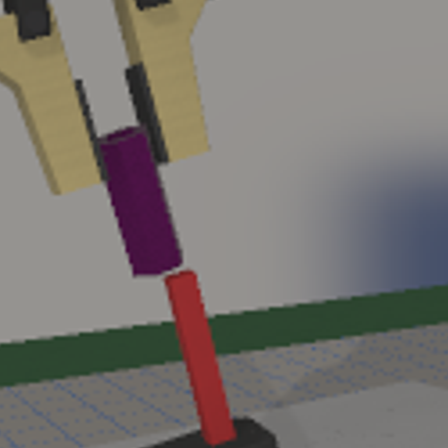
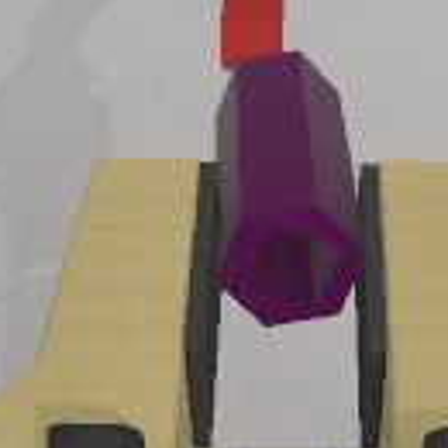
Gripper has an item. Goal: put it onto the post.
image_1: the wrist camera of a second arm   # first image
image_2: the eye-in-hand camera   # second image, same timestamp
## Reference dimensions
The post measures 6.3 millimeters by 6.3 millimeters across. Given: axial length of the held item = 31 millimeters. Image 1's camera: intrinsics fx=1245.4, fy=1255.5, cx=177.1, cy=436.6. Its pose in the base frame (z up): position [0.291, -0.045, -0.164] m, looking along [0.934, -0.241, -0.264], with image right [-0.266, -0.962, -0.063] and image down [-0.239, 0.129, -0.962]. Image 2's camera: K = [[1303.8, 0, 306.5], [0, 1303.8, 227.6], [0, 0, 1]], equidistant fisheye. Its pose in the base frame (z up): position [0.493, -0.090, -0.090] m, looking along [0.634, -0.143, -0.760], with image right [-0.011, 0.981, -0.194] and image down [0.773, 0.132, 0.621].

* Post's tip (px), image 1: (179, 274)
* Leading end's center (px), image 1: (159, 266)
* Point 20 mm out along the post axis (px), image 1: (157, 187)
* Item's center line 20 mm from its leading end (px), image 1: (134, 183)
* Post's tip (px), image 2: (251, 46)
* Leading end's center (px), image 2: (277, 102)
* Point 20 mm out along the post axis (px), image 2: (241, 158)
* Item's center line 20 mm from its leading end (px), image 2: (285, 200)
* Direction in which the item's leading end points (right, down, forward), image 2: [-0.06, -0.54, 0.84]
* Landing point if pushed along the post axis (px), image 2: (277, 92)
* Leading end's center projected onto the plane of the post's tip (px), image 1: (161, 274)

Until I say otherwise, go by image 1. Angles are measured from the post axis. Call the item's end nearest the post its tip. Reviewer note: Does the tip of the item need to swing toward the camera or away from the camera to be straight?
The tip needs to swing 7° toward the camera.

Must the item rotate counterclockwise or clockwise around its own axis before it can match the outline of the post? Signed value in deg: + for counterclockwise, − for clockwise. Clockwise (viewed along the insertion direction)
20

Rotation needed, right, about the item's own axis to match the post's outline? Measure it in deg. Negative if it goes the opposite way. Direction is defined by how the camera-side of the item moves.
20

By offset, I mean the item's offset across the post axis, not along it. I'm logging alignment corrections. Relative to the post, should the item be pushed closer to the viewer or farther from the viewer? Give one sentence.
It should be pushed closer to the viewer.

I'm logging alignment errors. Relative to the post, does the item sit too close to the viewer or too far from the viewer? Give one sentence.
It sits too far from the viewer.

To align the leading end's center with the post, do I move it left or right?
Right

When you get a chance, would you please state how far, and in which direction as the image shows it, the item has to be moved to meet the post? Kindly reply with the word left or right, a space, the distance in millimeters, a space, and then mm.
right 4.0 mm
